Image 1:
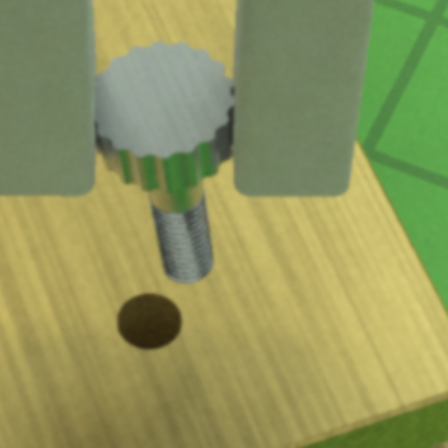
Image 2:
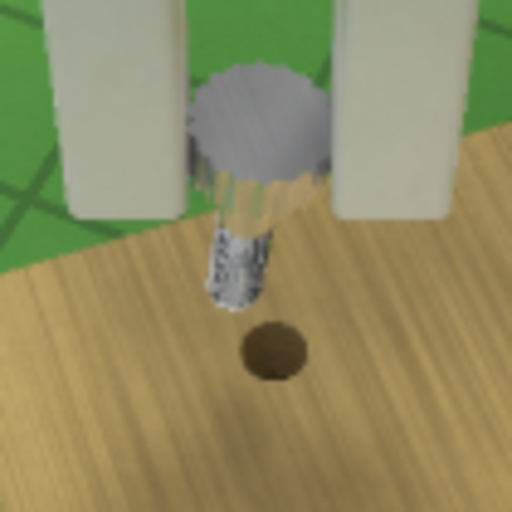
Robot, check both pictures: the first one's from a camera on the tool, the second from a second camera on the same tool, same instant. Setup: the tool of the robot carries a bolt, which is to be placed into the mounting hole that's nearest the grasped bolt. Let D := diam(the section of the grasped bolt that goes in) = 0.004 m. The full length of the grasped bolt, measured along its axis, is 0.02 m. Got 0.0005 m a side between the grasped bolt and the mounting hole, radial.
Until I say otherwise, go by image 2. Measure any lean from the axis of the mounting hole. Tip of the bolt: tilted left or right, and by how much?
Left by 6°

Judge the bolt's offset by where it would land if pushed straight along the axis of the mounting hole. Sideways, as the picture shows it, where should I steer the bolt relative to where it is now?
Further right
